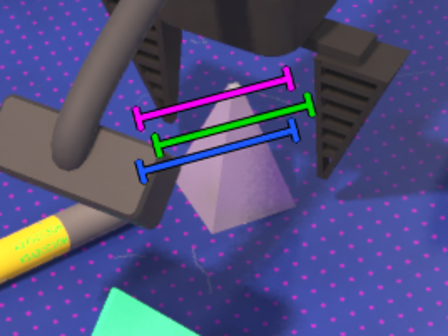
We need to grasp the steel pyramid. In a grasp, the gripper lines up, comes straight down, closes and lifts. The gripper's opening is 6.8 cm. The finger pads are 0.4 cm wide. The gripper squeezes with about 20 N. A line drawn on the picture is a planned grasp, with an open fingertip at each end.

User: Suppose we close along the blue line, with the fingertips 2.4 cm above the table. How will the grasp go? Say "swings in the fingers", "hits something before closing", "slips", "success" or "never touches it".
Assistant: success
